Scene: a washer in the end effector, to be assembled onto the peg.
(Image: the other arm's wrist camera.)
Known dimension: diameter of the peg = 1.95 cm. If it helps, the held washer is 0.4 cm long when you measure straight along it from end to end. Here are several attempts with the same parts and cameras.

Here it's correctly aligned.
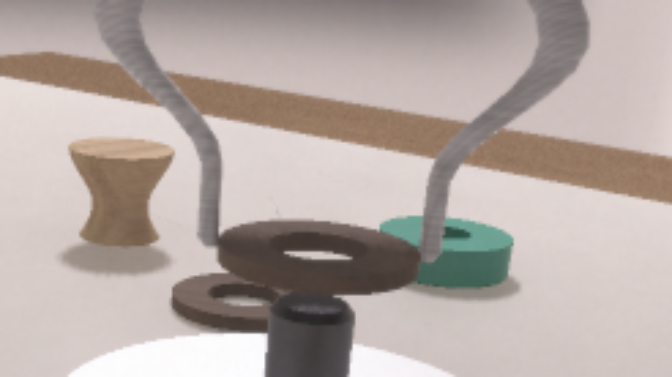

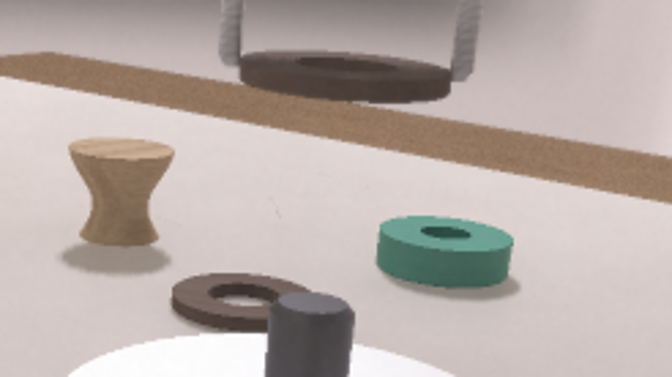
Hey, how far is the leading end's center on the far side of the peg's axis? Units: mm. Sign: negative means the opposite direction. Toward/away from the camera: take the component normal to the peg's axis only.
4
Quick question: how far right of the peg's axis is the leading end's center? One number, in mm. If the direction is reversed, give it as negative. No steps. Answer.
2
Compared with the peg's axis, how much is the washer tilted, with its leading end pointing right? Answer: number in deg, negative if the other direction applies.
0
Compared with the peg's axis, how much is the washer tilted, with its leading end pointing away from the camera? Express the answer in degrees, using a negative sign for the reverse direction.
0
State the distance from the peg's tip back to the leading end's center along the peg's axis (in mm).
47

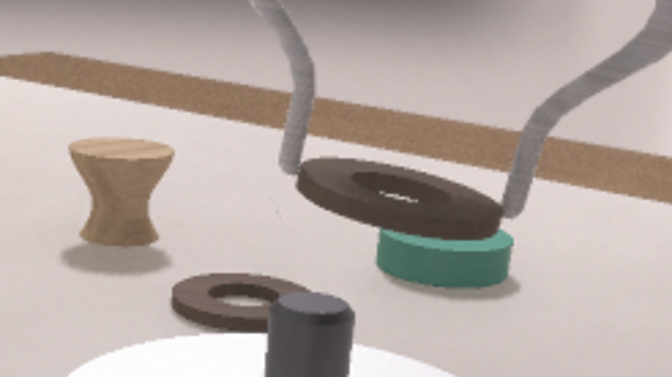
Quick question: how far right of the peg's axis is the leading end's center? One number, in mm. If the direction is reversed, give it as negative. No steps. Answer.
16
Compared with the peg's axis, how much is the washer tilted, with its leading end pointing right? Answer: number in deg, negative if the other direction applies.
-7
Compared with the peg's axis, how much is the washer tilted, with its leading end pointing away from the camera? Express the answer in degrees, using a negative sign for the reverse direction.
0
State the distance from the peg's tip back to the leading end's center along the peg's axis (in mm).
23

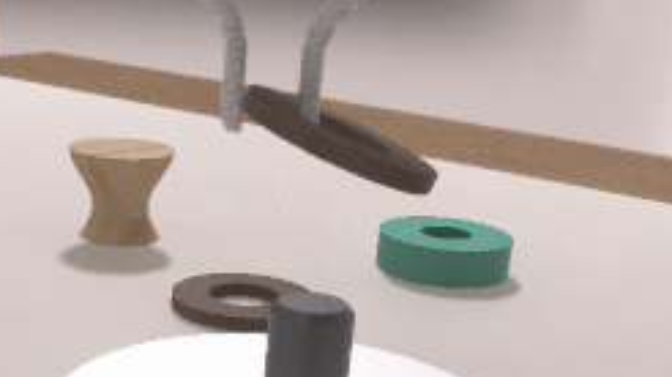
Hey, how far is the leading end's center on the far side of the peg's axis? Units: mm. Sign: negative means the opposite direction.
2
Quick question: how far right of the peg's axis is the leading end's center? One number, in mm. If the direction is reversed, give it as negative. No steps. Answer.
2
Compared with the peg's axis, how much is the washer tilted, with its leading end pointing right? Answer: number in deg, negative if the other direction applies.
-20
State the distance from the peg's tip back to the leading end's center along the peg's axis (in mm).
34

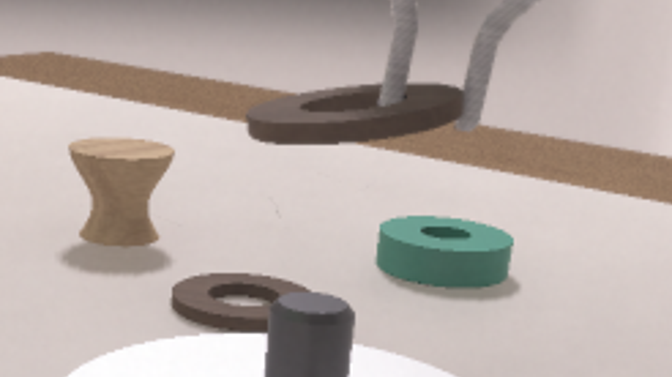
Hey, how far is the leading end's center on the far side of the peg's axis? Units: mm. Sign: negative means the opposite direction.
-3
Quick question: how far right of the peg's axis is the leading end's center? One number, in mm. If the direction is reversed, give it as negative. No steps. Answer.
5
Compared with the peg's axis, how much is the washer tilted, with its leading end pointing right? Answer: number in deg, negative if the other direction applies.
10
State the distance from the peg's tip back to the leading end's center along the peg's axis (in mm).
41

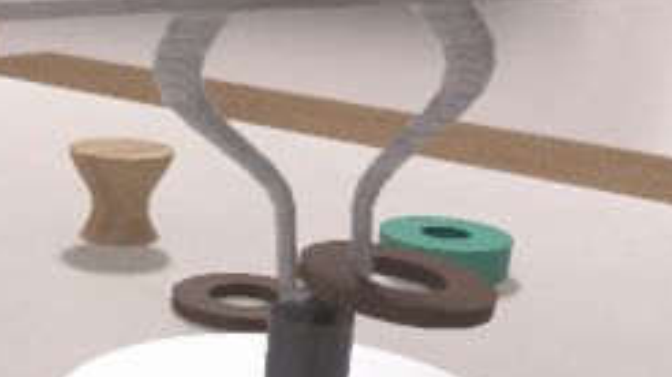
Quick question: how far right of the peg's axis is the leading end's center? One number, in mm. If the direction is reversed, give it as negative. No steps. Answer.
18
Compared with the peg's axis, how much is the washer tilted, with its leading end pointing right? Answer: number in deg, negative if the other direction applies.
-6
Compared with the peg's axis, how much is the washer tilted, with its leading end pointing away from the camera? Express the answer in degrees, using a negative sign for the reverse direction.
0
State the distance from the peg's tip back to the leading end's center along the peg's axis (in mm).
4

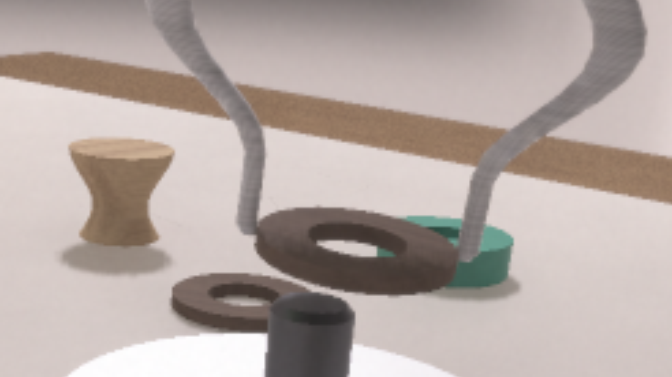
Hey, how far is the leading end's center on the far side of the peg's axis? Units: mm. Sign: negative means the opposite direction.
1
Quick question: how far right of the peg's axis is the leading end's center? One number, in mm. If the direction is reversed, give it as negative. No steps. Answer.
8
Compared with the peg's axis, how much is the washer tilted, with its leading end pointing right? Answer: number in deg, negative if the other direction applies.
-3
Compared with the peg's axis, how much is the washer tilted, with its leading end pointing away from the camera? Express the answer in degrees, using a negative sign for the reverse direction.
3
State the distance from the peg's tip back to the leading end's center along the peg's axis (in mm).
11

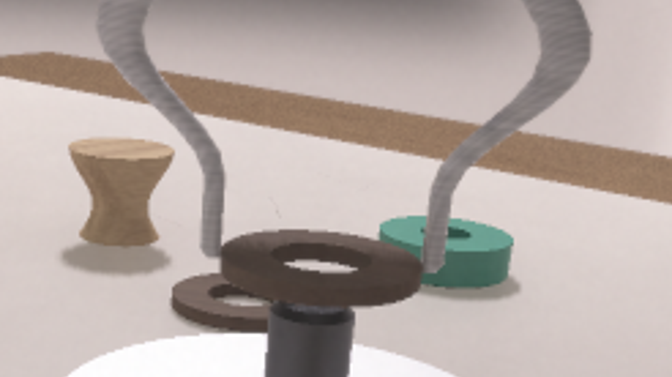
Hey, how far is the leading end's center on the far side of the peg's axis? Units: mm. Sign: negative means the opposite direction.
-1
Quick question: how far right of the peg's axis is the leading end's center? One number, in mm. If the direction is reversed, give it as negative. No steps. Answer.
1
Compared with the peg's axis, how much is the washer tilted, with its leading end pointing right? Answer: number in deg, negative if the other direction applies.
0
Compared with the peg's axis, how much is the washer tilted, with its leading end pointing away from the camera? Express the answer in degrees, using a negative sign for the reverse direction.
0
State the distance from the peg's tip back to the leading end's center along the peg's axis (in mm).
6
